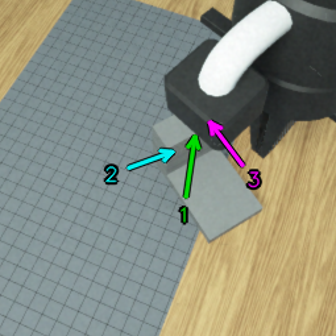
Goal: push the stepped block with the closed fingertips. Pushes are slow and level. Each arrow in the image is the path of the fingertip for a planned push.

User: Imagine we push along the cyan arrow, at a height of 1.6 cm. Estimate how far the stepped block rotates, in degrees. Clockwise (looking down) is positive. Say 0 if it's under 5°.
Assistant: 15
